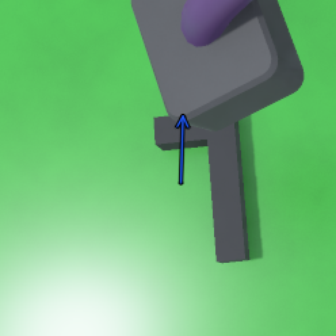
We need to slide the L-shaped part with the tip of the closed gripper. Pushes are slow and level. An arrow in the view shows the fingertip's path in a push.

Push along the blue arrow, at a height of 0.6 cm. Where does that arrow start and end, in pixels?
From (180, 183) to (183, 116)

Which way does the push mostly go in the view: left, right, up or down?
up

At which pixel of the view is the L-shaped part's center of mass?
(216, 172)

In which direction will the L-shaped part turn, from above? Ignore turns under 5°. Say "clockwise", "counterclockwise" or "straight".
clockwise
